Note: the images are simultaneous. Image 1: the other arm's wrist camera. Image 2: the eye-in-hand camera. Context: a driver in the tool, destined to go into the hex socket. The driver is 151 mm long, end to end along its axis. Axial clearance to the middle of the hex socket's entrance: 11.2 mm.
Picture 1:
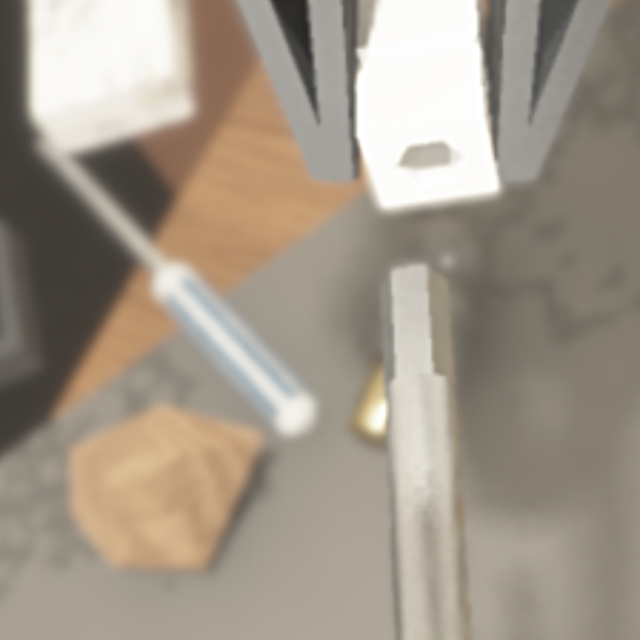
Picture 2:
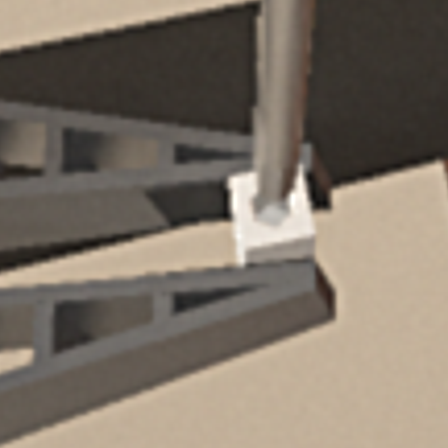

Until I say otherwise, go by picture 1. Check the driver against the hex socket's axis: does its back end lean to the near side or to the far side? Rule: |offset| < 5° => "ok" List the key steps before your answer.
Tip at (413, 279)
20 mm back along its center line: (426, 510)
If it were straight, that would be at (423, 505)
The difference has a component of 5.0 px to the far side
At about 5.41 px/mm, that's 5.0 / 5.41 = 0.9 mm
Its back end leans asin(0.9 / 20) = 3° that way, so its tip points to the near side
So: ok
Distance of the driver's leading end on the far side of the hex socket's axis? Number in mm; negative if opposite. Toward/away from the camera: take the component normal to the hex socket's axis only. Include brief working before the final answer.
Picture 1: tip at (413, 279), hex socket at (430, 164)
Picture 2: tip at (275, 183), hex socket at (272, 205)
Let g be the gap along the axis, d the offset away from picture 1's camera, and s the offset to the right in picture 1
s ≈ -1.9 mm
In picture 1 it looks 9.0 mm out along the axis: 0.77 g + 0.64 d + 0.01 s = 9.0
In picture 2 it looks 0.5 mm across the axis (right is positive): 1.0 d = 0.5
Solving: g = 11.3 mm, d = 0.5 mm
So: 0.5
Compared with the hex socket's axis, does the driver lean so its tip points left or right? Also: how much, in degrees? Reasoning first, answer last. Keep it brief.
Tip at (413, 279)
20 mm back along its center line: (426, 510)
If it were straight, that would be at (423, 505)
The difference has a component of 2.9 px right
At about 13.37 px/mm, that's 2.9 / 13.37 = 0.2 mm
Its back end leans asin(0.2 / 20) = 1° that way, so its tip points left
So: left, 1°
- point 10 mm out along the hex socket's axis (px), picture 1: (435, 262)
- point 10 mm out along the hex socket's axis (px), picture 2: (270, 174)
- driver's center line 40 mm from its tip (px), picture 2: (286, 26)
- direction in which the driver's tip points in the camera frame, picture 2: [-0.05, 0.61, 0.79]
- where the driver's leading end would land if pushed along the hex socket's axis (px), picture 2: (276, 218)
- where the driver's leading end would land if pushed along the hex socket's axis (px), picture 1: (408, 169)
